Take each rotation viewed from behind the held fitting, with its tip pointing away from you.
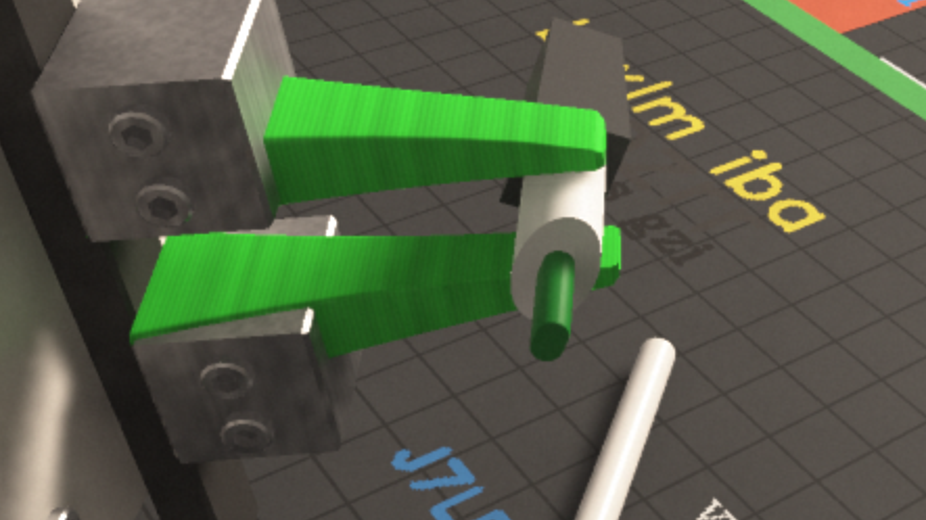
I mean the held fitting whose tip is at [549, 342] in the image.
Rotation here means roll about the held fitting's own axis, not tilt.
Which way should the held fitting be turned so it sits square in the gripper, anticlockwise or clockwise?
Clockwise
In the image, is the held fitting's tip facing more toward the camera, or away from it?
Toward
